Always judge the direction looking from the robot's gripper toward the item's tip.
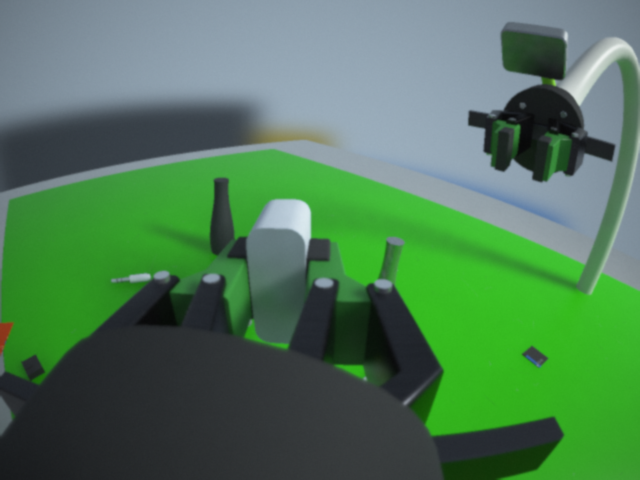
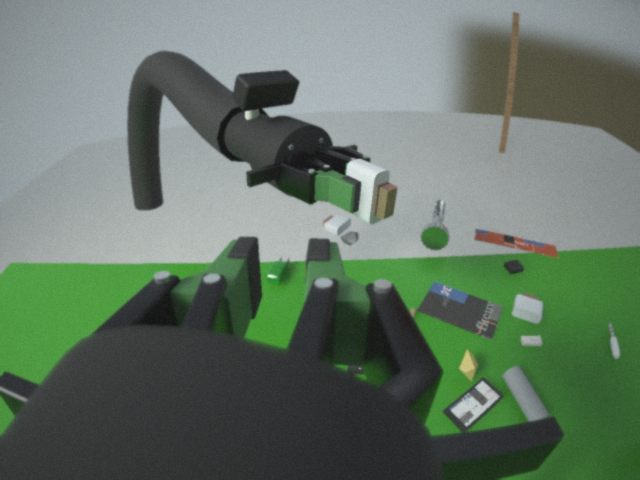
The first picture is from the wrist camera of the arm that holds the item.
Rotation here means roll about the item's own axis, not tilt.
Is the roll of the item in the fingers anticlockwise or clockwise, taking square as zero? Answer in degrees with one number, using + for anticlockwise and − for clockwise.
0
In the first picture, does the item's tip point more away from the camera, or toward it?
away
